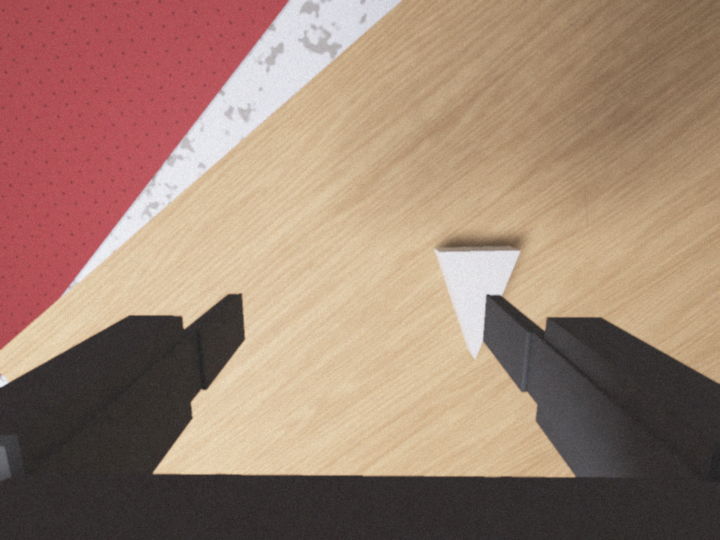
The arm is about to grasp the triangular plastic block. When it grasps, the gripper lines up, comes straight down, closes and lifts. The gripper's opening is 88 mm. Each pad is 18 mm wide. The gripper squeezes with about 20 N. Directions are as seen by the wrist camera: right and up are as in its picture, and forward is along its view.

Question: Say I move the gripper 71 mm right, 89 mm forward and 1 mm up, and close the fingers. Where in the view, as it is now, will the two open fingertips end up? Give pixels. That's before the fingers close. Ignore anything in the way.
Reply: (408, 296) and (557, 297)

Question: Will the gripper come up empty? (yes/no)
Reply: no
